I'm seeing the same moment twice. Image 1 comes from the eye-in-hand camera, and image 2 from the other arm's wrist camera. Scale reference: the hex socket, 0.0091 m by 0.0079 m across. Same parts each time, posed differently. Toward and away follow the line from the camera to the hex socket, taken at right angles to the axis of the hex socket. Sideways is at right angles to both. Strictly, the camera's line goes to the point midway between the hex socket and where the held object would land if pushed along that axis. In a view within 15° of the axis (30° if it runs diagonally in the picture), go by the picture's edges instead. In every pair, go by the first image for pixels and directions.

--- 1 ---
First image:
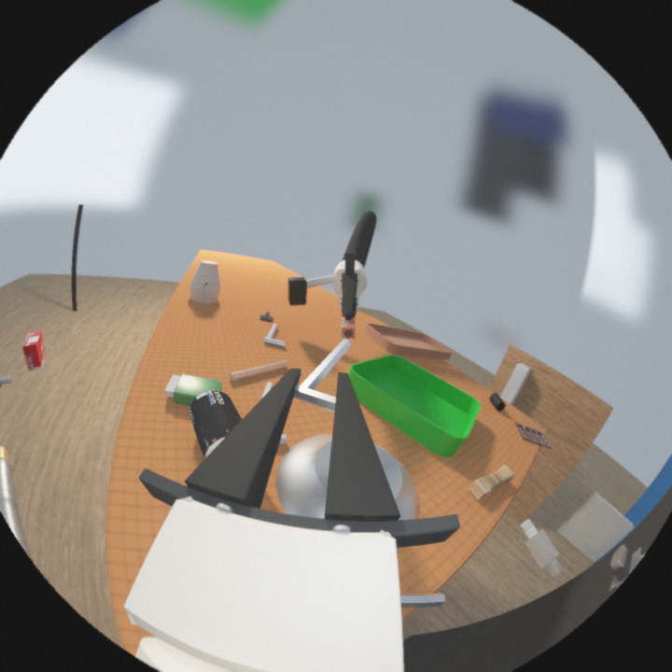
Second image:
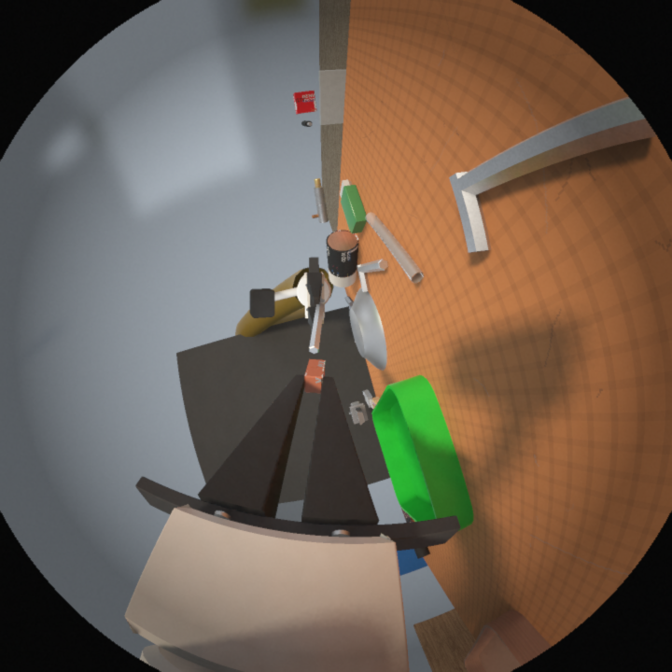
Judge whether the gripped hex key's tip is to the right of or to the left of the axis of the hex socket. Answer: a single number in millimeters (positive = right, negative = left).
-1
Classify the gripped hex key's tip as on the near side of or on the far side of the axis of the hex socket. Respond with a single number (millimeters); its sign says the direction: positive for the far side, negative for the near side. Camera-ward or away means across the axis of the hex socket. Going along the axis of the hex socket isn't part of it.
-5
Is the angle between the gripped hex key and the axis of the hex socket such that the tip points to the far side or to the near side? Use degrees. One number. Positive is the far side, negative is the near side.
1
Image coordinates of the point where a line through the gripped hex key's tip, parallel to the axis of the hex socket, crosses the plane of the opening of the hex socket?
[347, 328]
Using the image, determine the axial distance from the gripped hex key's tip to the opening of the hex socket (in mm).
26

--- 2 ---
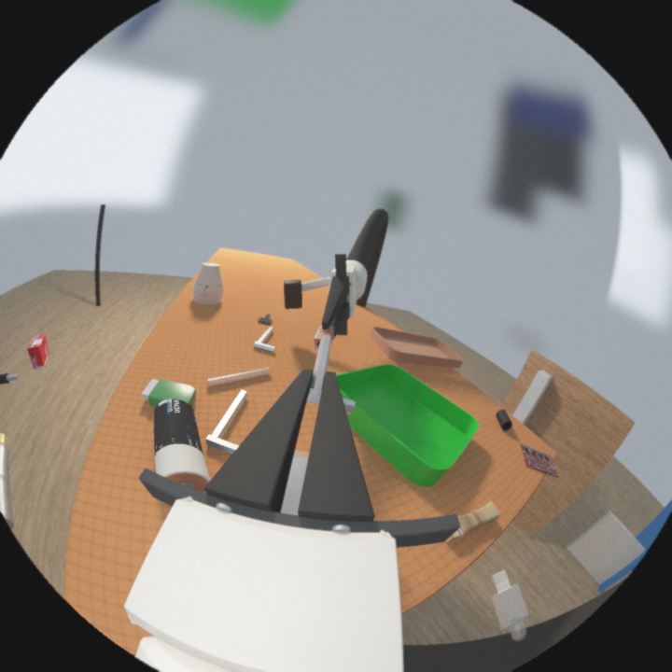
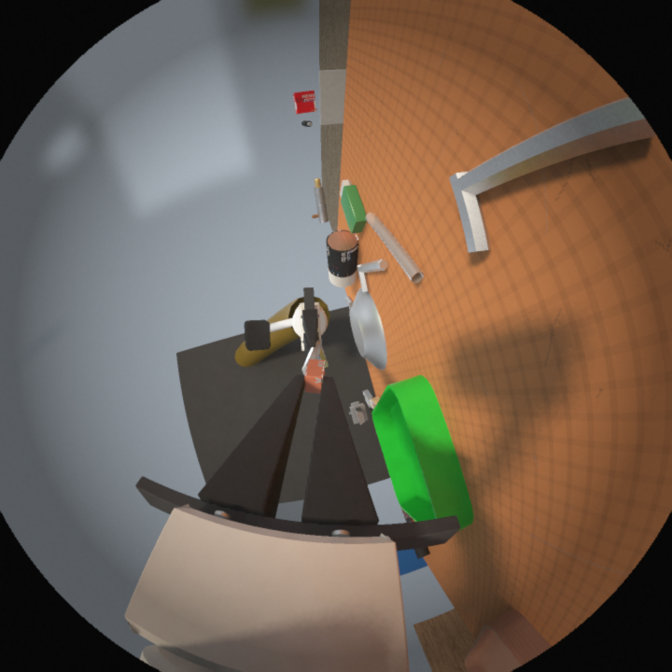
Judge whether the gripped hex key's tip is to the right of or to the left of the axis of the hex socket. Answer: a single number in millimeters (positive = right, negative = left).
2
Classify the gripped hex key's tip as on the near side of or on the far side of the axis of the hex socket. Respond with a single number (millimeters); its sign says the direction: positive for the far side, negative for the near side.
-8
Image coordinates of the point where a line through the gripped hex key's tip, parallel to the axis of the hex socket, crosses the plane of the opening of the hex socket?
[326, 337]
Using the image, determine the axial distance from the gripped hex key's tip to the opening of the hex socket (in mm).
2
